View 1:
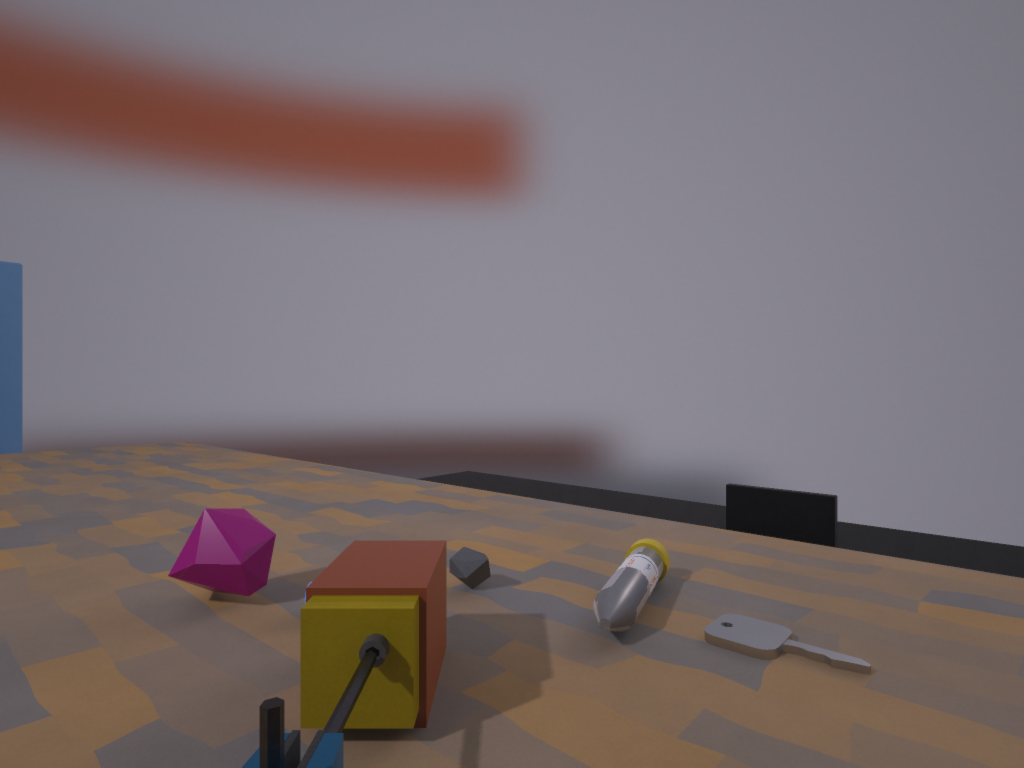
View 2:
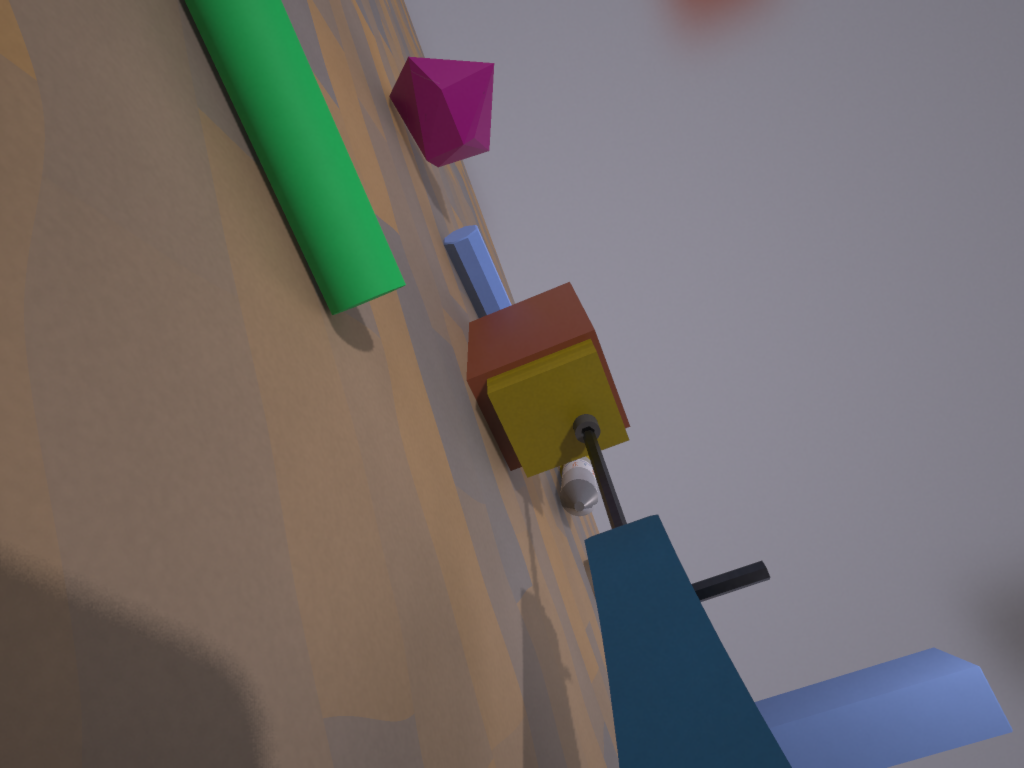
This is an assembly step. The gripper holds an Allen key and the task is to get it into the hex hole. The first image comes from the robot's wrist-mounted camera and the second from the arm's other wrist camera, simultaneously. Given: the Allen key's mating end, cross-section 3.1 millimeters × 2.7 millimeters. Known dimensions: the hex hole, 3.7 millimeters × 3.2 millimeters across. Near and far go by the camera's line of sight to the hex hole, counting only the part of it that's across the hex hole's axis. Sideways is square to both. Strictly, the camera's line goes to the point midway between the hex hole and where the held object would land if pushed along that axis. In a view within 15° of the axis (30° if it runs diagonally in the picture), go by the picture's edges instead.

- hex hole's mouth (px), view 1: [372, 654]
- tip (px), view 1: [370, 656]
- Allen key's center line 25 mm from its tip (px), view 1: [338, 719]
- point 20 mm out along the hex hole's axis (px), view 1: [348, 701]
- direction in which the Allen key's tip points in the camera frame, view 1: [0.00, 0.00, 1.00]
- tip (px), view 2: [588, 434]
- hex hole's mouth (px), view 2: [587, 432]
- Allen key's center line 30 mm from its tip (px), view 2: [614, 511]
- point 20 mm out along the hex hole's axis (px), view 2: [603, 478]
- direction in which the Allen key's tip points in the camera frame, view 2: [-0.05, -0.42, 0.90]
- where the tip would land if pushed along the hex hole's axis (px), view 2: [587, 432]
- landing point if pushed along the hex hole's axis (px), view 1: [372, 654]
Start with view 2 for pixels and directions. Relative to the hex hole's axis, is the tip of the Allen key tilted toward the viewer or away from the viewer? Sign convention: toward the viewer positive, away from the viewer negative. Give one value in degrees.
0
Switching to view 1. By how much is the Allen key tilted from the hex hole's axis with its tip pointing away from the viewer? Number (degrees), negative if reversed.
0
